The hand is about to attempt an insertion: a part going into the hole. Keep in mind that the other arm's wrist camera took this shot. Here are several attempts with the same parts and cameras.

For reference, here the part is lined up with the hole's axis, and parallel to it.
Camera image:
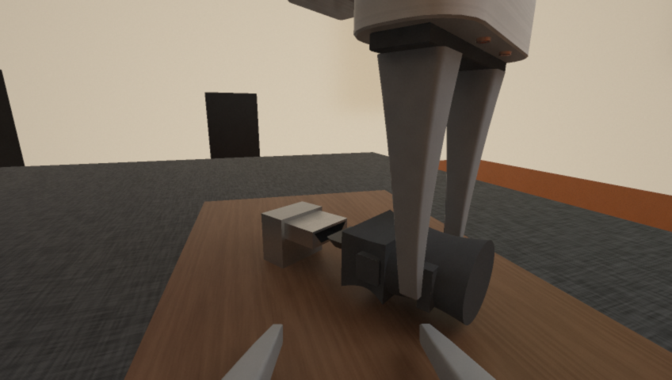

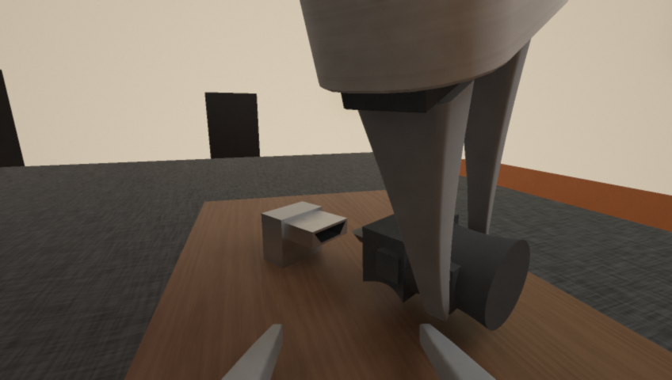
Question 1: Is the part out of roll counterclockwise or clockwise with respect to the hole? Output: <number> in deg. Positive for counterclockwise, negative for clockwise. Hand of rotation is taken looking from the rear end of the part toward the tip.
2.8

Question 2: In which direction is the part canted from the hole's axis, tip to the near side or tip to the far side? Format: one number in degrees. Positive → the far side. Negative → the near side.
7.7

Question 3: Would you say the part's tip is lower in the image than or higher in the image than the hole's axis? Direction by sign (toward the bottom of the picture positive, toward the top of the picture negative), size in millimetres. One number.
-8

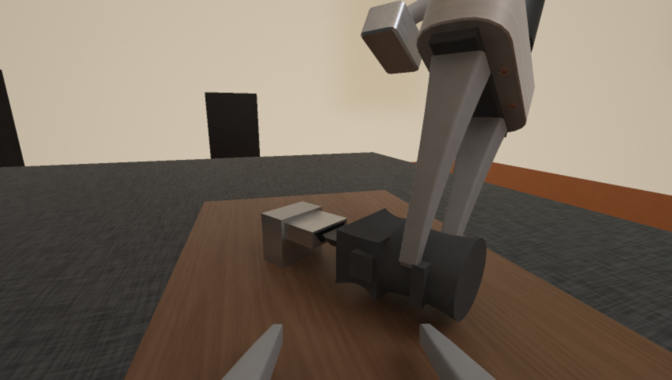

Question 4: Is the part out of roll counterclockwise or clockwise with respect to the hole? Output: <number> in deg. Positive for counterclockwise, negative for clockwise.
0.0

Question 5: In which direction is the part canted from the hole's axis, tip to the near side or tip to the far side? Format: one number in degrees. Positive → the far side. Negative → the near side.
-0.3

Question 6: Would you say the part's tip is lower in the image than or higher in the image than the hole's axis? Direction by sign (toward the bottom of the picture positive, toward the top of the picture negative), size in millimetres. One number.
0

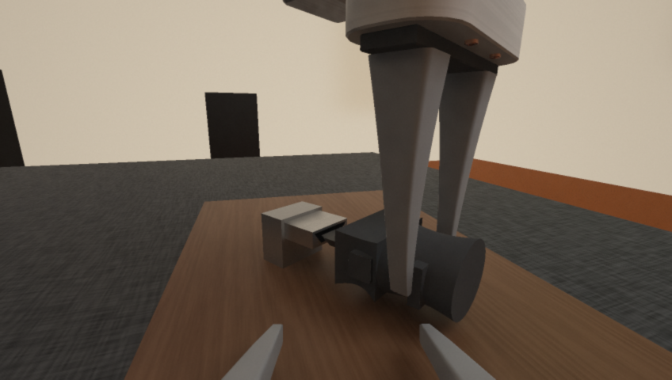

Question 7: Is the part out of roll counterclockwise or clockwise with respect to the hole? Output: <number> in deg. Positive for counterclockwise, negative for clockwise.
0.0

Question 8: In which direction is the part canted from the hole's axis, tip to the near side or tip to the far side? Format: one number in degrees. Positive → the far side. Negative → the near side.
0.4

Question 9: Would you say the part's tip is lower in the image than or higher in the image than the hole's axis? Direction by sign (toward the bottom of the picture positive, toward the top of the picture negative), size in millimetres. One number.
0

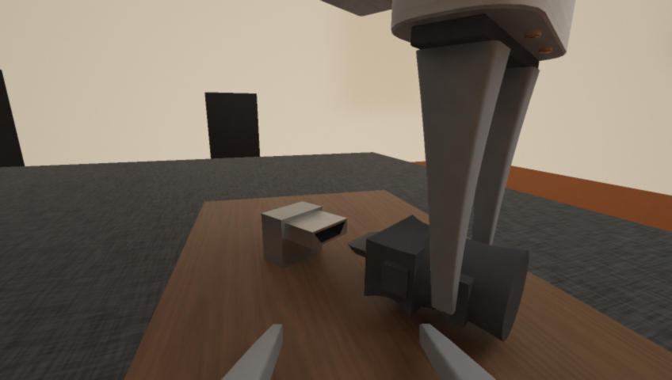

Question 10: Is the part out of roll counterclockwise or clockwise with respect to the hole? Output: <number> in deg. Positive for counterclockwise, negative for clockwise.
0.0

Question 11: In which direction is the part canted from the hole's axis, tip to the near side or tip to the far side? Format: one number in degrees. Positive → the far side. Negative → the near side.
0.2

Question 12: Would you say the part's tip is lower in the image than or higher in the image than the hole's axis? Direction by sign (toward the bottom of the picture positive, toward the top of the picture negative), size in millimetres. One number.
0
